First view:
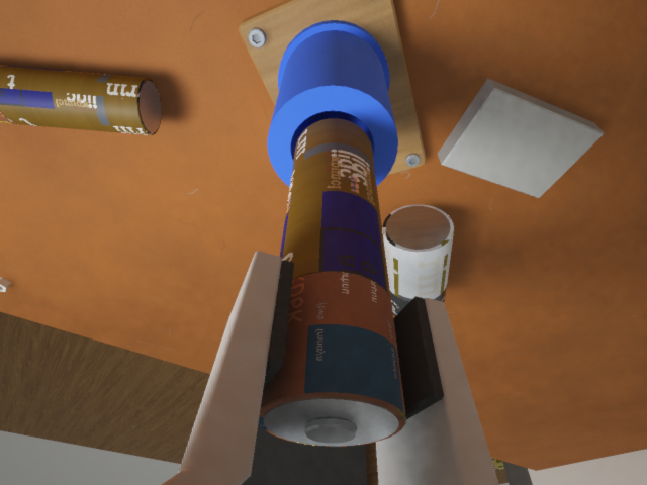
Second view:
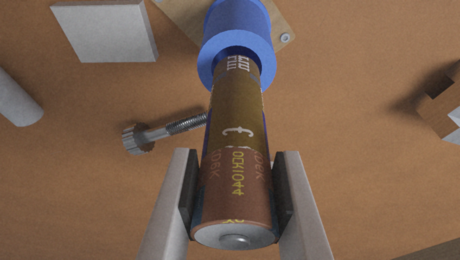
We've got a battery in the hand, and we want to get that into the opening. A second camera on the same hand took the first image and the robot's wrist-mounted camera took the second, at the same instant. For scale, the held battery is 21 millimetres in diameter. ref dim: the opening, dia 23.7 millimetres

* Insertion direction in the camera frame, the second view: [0.03, -0.72, 0.69]
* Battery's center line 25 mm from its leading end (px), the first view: (332, 214)
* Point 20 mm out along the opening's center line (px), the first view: (331, 195)
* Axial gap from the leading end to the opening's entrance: 3 mm
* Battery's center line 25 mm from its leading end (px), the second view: (236, 112)
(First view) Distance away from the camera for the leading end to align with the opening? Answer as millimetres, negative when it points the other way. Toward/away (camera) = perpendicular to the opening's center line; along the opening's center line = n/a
+1
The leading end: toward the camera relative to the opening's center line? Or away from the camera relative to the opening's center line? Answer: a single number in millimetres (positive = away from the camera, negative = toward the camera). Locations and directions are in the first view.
-1
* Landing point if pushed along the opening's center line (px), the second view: (236, 72)
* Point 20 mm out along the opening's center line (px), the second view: (236, 96)
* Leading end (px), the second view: (236, 75)
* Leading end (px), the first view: (333, 153)
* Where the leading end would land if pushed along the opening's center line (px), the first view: (333, 147)
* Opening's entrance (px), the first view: (332, 150)
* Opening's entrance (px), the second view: (236, 70)
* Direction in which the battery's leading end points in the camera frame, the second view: [0.03, -0.72, 0.69]
